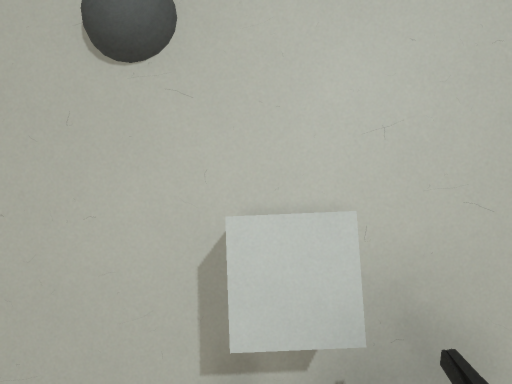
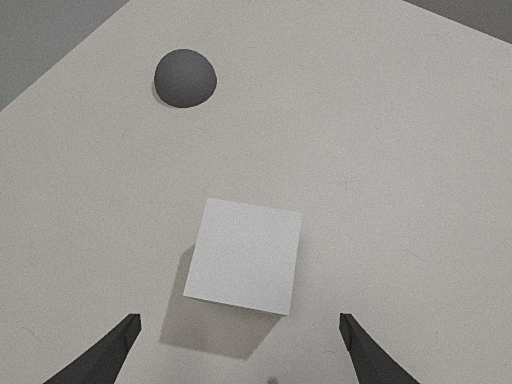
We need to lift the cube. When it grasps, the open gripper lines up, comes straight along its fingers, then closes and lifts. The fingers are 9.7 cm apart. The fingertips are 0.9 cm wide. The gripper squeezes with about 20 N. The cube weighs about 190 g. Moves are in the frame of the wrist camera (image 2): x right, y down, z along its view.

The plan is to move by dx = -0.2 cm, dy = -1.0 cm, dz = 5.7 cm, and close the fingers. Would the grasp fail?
No

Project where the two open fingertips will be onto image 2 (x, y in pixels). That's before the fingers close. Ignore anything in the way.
[169, 271] and [314, 271]

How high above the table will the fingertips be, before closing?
2.9 cm

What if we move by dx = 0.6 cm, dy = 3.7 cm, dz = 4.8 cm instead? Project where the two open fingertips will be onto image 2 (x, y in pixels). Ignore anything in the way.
[177, 348] and [328, 348]

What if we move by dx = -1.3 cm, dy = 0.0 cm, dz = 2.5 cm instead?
[134, 303] and [305, 302]

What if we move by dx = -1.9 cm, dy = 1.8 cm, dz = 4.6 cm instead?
[137, 319] and [290, 319]

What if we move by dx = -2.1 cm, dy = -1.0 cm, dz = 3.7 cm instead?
[128, 279] and [288, 279]
